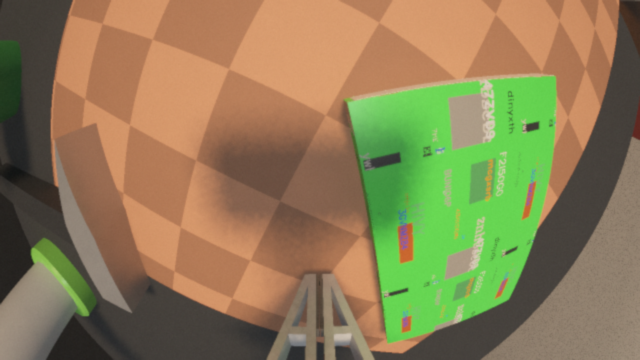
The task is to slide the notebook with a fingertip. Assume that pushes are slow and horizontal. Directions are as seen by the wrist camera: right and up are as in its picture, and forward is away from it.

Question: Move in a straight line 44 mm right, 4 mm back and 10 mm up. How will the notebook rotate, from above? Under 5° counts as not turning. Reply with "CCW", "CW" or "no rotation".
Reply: no rotation
